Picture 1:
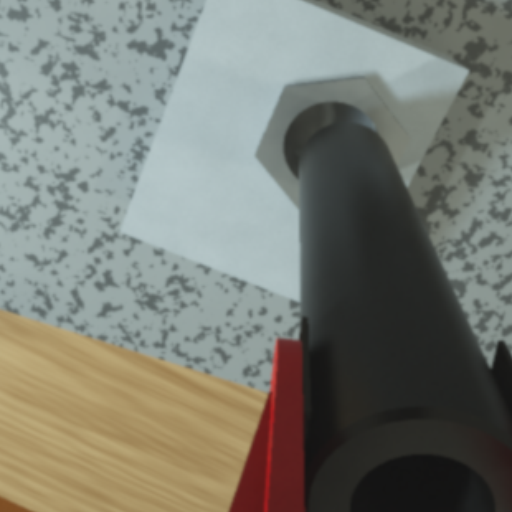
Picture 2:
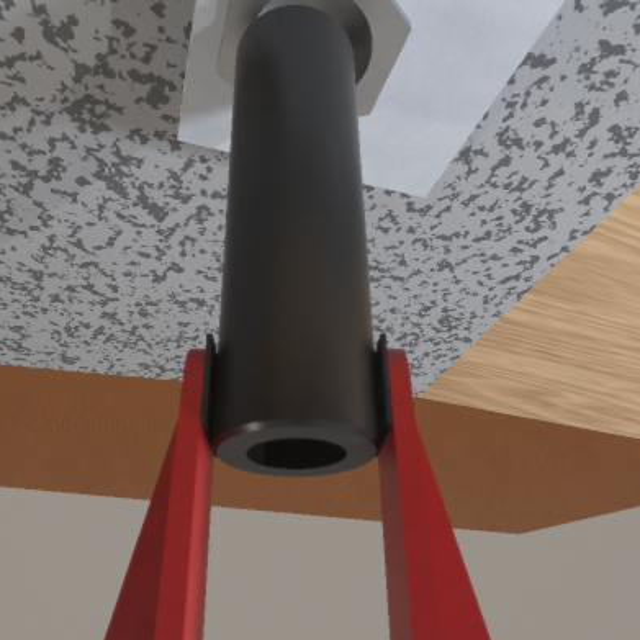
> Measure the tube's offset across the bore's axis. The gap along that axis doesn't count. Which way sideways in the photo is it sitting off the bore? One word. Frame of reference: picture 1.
right
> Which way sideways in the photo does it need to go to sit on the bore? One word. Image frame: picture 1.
left
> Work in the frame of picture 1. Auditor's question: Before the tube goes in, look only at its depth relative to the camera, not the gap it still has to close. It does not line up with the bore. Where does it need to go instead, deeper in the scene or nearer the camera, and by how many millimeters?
Nearer the camera, 4 mm
